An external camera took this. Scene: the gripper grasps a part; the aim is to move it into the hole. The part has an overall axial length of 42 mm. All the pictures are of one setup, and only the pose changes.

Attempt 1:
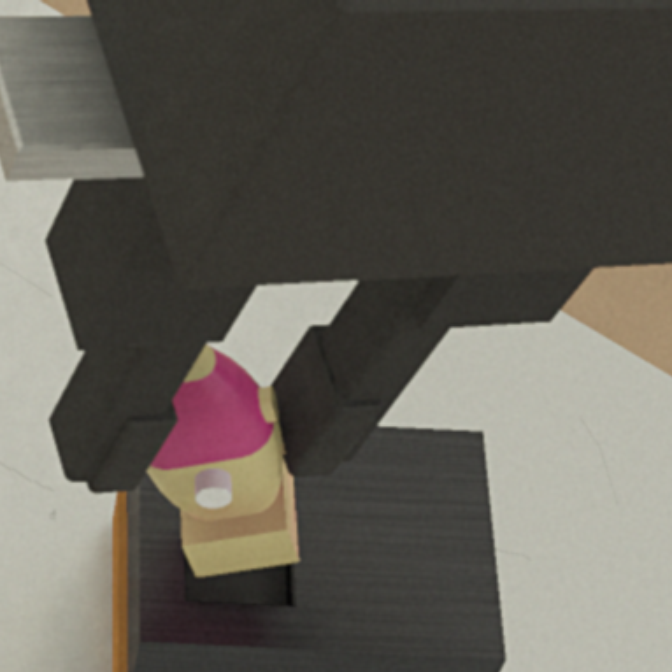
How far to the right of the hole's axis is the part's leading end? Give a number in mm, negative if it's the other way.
-0.1

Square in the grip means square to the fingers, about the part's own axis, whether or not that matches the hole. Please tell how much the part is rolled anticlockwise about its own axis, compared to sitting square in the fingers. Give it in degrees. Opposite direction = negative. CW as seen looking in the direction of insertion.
-18

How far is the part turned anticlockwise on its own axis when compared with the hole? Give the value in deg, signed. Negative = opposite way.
1

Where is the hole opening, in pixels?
(239, 556)

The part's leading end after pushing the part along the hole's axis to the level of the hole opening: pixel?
(238, 555)

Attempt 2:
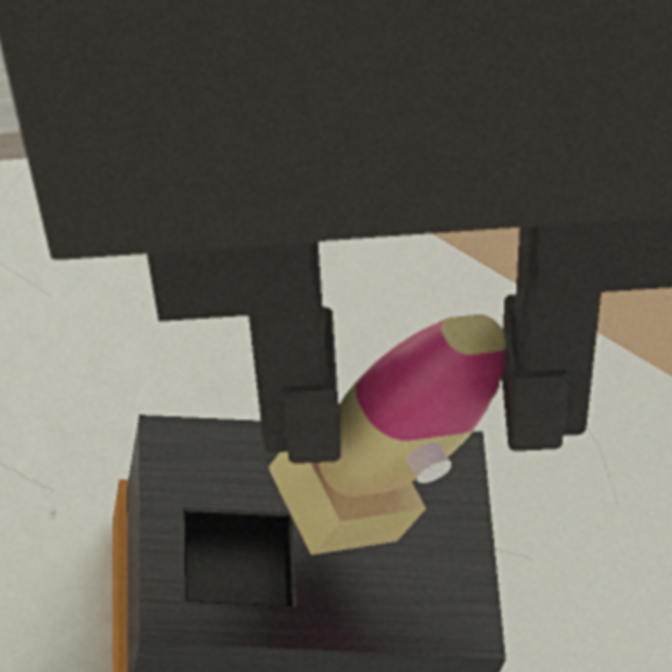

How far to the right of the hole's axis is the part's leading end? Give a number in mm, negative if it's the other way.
11.1

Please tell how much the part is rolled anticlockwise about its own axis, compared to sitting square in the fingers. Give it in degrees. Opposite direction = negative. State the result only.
25

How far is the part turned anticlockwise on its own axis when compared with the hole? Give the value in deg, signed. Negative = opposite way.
23

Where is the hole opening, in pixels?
(239, 556)

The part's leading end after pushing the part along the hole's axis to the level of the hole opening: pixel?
(315, 555)

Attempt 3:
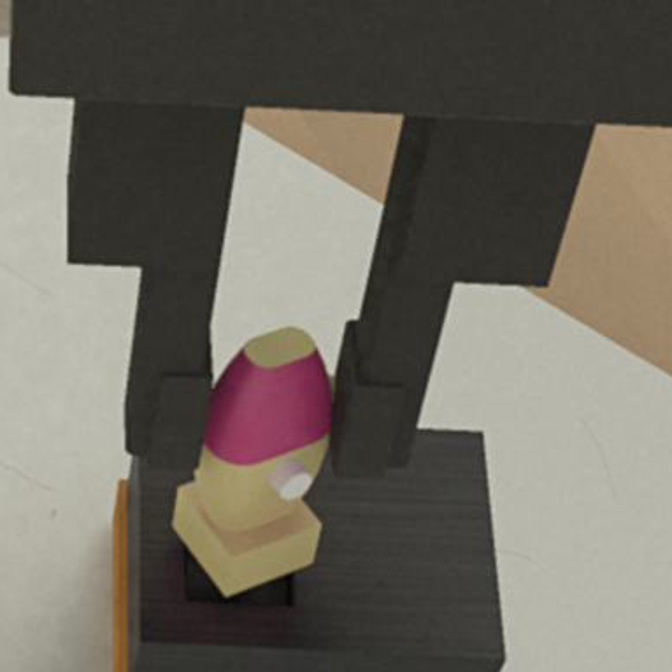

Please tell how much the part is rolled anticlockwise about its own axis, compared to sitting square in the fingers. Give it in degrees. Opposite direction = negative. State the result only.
29

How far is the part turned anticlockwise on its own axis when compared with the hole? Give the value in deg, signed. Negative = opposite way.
29

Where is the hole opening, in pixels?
(239, 556)

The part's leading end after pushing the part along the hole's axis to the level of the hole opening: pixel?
(239, 556)

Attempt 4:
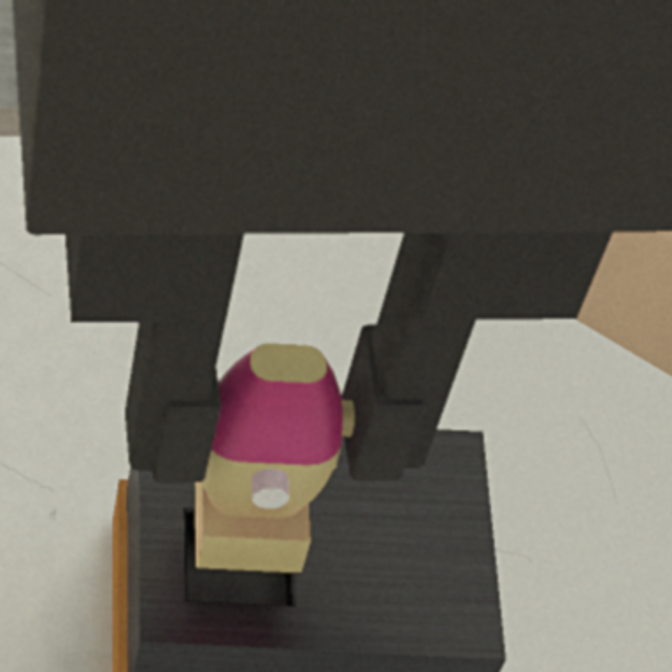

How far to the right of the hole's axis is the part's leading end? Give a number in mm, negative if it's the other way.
0.0

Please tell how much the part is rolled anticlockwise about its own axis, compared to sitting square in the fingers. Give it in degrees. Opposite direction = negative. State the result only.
-4

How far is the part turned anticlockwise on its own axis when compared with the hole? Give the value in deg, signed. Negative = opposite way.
0

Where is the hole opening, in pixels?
(239, 556)

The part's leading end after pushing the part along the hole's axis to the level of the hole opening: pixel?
(239, 556)

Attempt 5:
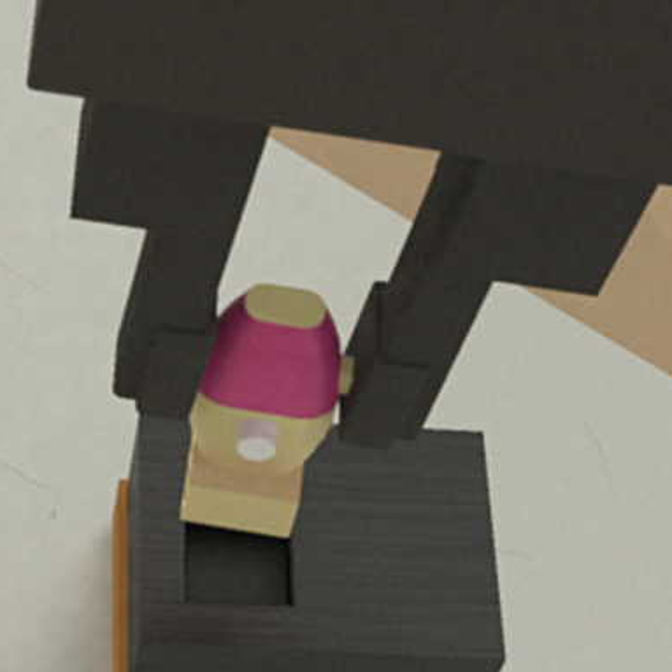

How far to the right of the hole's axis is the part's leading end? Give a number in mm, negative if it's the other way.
-2.5

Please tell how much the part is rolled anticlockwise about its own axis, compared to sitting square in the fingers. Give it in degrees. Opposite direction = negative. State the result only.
-4

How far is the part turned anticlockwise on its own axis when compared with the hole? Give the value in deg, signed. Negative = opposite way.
-8

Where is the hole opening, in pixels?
(239, 556)

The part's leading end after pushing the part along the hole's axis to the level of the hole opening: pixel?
(218, 574)

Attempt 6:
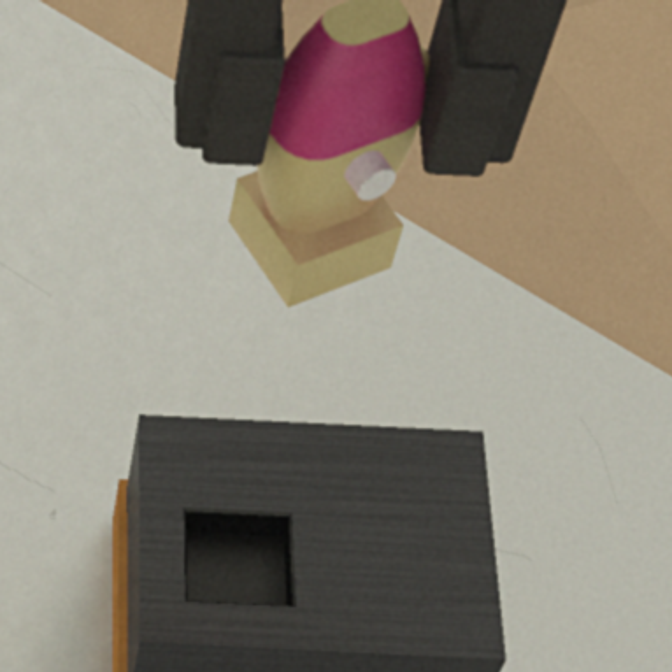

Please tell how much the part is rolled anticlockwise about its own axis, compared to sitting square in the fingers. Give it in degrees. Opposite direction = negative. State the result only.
28

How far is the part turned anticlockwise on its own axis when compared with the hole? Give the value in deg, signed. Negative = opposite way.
28

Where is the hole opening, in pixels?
(239, 556)

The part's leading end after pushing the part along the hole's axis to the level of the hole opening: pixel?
(239, 522)

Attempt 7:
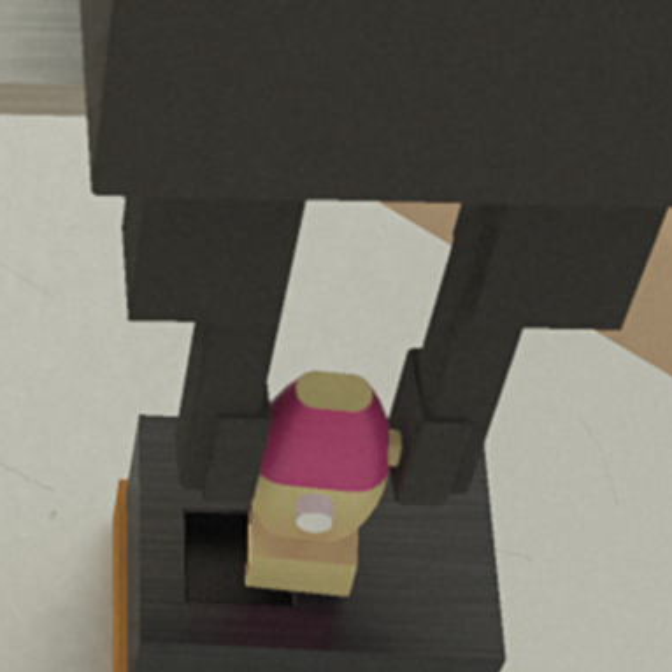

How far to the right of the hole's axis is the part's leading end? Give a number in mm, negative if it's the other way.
8.4

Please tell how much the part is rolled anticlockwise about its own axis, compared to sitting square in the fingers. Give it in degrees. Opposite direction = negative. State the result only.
-7

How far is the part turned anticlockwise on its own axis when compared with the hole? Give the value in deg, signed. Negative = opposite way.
-5

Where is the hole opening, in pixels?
(239, 556)

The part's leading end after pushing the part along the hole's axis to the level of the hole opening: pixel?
(296, 557)
